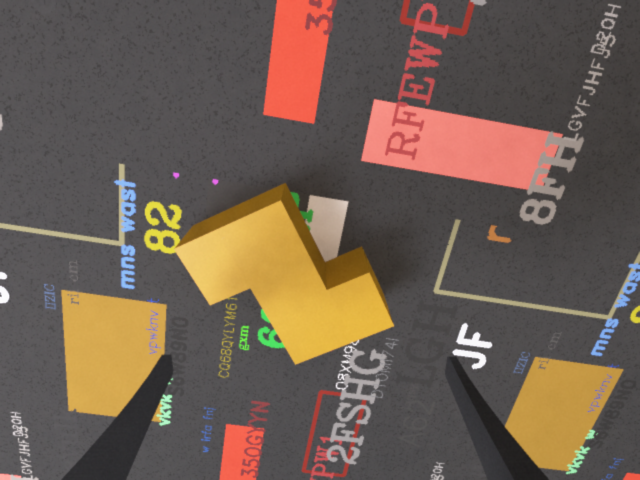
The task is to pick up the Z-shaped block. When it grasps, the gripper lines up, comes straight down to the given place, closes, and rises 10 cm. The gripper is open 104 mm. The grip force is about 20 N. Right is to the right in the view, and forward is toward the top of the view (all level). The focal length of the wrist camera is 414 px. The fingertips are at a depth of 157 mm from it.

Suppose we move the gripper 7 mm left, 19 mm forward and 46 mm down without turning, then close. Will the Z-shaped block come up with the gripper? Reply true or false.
true

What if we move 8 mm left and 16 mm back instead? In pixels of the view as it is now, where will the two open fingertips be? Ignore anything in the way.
(157, 396) and (421, 398)

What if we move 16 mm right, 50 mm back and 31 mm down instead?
(238, 404) and (448, 406)

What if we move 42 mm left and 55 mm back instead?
(91, 469) and (335, 470)

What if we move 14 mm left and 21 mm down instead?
(154, 330) and (398, 332)

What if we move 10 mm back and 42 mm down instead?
(203, 324) and (417, 326)

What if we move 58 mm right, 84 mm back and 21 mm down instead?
(324, 473) and (530, 473)

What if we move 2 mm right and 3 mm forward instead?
(177, 355) and (453, 358)

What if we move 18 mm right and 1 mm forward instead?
(220, 360) and (493, 362)
